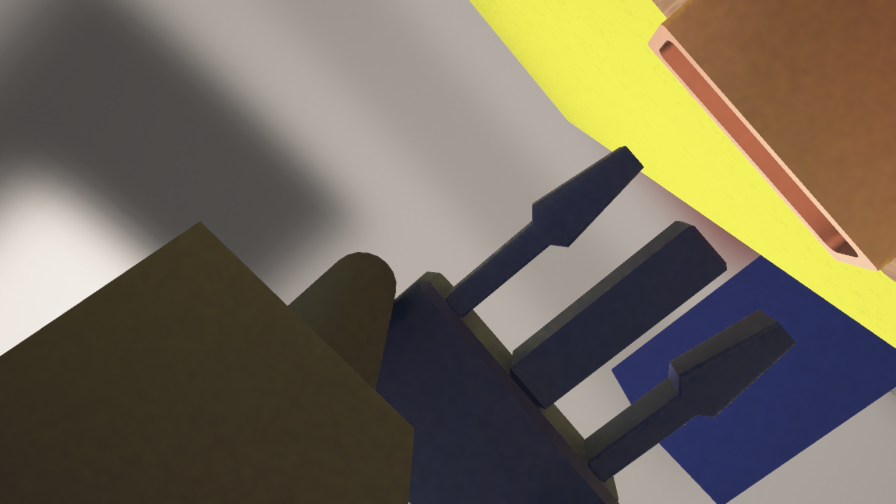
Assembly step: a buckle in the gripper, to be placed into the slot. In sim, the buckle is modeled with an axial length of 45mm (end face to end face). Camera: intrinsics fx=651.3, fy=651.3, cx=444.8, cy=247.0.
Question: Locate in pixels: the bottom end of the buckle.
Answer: x=703, y=241

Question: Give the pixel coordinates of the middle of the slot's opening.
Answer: x=754, y=149

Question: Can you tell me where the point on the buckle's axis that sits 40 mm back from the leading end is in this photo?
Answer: x=434, y=452

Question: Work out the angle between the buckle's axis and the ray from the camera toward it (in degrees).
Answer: 84 degrees

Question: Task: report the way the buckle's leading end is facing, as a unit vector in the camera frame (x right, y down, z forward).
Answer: [0.74, -0.64, -0.19]

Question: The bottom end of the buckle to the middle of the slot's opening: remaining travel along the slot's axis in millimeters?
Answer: 11 mm

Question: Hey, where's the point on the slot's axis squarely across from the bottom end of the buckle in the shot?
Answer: x=674, y=213

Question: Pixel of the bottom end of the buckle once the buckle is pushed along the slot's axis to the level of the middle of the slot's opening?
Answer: x=789, y=173

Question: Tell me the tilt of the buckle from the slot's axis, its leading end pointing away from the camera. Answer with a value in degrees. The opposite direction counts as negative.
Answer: 0

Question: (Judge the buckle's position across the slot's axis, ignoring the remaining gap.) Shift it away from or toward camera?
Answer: Away

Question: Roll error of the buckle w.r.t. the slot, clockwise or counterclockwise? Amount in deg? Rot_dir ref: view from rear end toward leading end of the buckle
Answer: Clockwise, 2 degrees

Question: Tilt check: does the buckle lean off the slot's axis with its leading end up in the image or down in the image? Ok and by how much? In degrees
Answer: 0 degrees

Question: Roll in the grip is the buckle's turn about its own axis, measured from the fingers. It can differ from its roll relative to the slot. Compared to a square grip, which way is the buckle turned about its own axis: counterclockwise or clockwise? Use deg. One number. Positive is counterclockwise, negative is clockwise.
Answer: 13
